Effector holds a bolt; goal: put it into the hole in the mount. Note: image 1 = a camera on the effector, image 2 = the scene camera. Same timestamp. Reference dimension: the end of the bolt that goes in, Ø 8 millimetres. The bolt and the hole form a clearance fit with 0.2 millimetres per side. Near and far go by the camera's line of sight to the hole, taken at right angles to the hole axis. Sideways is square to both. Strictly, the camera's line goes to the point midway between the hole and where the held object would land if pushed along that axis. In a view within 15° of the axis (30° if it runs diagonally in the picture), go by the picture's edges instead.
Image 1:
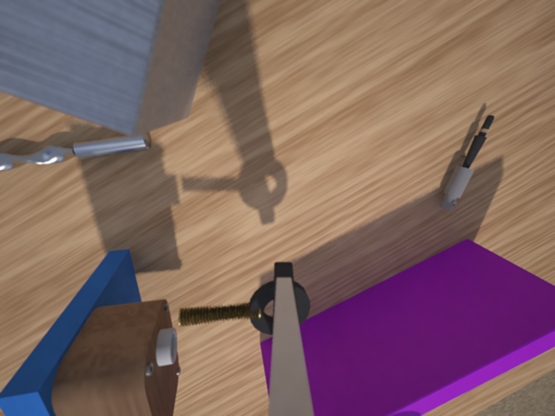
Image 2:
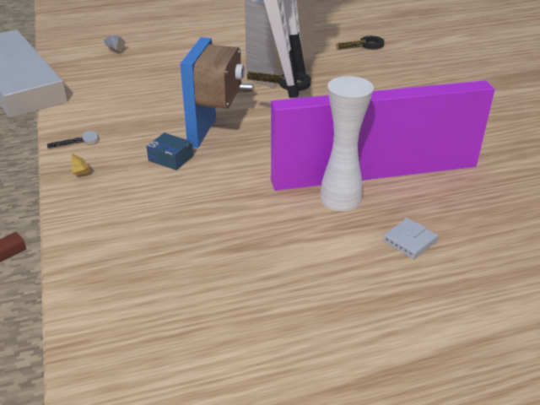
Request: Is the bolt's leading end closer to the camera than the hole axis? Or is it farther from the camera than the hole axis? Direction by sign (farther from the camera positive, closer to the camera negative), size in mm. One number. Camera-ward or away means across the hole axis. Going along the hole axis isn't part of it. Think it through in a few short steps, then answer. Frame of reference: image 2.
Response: Image 2: tip at (247, 75), hole at (242, 72)
Image 1: tip at (179, 317), hole at (173, 345)
Let g be the gap along the axis, d the offset away from image 2's camera, and s the offset downward in image 2
s ≈ 2.1 mm
In image 2 it looks 4.8 mm out along the axis: 0.97 g + 0.24 d = 4.8
In image 1 it looks -10.3 mm across the axis (down is positive): -0.94 d - 0.35 s = -10.3
Solving: g = 2.4 mm, d = 10.2 mm
So: 10.2
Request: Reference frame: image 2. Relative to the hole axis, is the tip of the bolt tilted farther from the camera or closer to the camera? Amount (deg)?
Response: Farther, 3°
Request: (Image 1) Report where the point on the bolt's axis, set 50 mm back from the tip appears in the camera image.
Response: (292, 306)
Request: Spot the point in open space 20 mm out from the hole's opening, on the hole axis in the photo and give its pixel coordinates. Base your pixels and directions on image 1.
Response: (223, 337)
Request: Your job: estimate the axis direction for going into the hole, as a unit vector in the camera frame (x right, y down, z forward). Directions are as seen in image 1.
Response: [-0.98, 0.07, -0.19]
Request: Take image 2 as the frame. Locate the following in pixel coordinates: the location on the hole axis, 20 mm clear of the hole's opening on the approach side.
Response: (264, 74)
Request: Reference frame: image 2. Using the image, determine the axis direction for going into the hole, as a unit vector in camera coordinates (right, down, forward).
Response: [-0.97, -0.14, 0.18]
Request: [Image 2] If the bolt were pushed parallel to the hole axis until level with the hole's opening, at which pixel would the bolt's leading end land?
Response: (245, 74)
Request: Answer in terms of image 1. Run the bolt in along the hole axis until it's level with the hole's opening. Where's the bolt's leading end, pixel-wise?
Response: (173, 318)
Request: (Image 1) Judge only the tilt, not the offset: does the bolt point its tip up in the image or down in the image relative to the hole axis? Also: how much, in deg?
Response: Up, 2°
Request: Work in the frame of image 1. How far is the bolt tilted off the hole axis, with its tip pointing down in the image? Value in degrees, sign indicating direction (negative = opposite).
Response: -2
